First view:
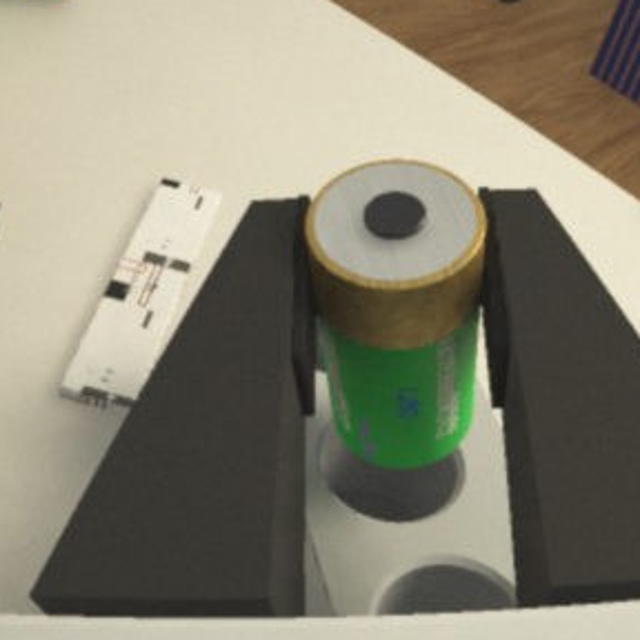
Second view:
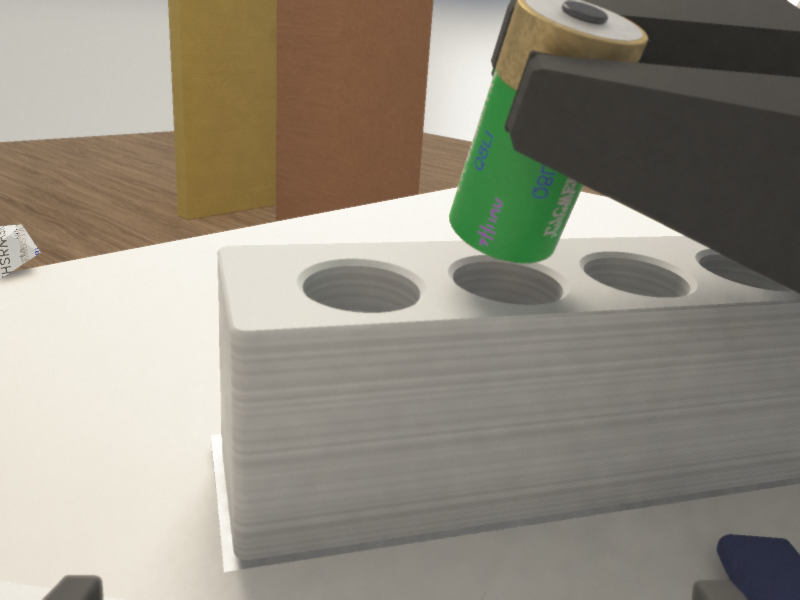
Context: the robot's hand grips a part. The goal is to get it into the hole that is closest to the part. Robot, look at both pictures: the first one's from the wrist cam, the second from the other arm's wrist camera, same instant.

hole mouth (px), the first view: (390, 460)
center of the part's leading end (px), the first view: (402, 407)
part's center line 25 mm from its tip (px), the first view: (399, 324)
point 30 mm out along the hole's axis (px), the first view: (424, 352)
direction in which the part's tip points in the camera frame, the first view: [0.04, 0.61, 0.79]
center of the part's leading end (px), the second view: (501, 231)
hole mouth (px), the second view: (508, 277)
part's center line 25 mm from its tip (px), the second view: (538, 134)
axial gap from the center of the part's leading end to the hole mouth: 11.7 mm
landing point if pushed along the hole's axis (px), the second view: (494, 276)
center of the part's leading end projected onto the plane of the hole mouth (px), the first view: (391, 446)

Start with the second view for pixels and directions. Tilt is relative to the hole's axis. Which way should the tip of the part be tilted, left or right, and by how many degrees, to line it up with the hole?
Right, 10 degrees

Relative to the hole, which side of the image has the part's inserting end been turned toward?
Left

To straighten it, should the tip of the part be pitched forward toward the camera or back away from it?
The tip should be pitched forward toward the camera.

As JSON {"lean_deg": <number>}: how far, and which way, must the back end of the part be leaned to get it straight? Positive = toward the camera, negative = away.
{"lean_deg": -11}

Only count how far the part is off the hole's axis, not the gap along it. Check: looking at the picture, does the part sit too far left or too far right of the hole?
Too far left

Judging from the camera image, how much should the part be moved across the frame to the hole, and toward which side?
3.3 mm toward the right

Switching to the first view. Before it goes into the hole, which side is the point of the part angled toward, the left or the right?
It's angled toward the right.

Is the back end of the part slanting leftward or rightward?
It slants leftward.
